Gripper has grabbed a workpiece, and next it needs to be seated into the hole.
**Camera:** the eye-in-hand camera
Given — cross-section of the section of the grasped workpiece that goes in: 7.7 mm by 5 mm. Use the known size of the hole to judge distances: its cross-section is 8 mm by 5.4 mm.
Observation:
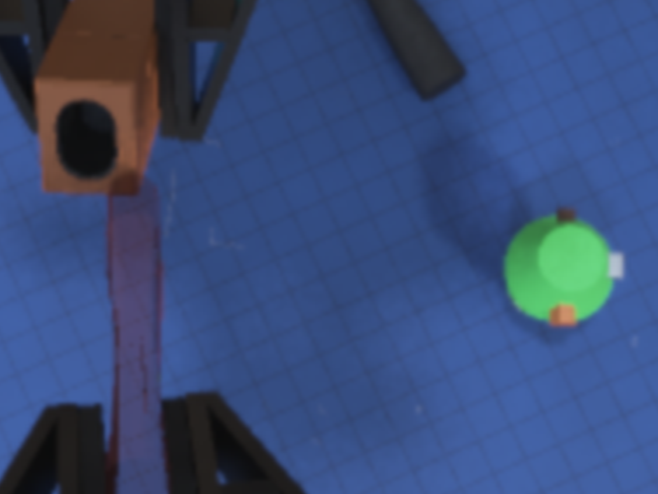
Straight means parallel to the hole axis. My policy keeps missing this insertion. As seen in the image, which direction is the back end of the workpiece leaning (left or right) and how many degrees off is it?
Right, 9 degrees

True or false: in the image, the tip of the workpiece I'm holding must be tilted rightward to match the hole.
True

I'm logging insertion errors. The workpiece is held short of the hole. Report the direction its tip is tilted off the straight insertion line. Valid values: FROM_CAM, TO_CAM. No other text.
TO_CAM

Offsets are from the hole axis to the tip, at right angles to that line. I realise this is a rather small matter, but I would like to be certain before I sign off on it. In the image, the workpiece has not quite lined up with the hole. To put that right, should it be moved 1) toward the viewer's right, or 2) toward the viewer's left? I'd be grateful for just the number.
2

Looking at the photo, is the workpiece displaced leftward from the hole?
No

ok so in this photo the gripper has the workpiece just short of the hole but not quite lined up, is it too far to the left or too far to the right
too far to the right

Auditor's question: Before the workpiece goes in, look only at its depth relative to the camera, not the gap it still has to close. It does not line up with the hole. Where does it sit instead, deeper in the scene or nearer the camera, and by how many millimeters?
Deeper in the scene, 4.8 mm
